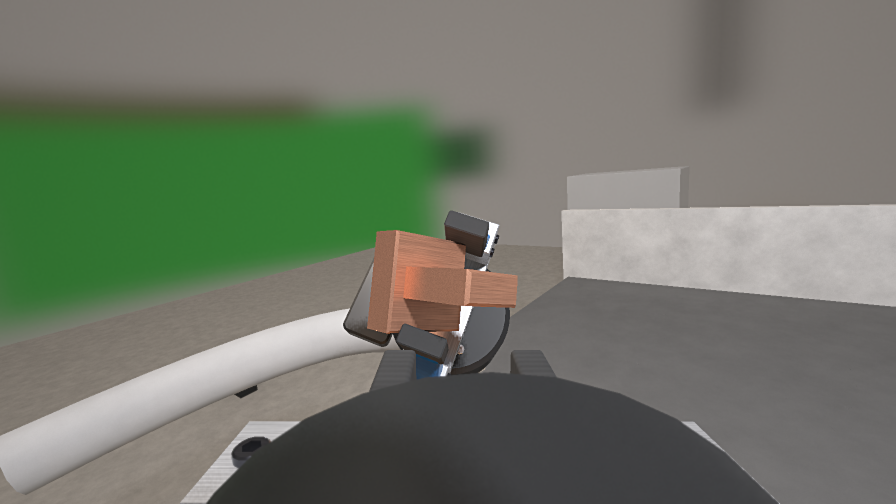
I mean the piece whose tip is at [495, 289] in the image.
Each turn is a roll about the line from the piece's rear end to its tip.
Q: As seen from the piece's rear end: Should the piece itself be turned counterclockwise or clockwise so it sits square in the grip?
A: counterclockwise
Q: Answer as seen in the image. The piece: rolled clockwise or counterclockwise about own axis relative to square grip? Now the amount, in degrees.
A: counterclockwise, 22 deg
